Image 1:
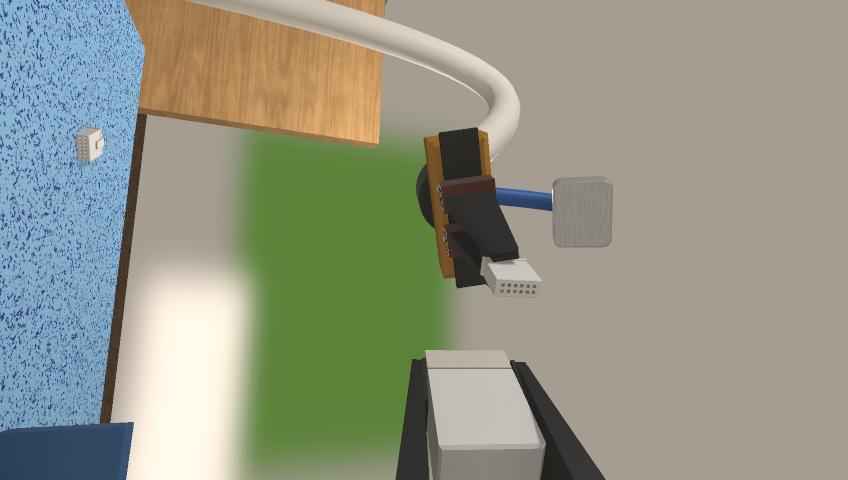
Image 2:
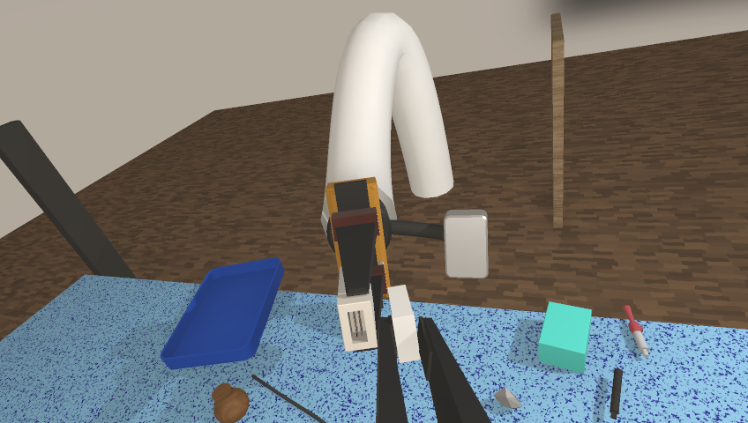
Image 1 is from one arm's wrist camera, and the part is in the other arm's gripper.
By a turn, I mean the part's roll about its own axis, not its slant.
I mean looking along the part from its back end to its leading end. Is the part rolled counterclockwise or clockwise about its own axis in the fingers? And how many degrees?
Counterclockwise, 12°
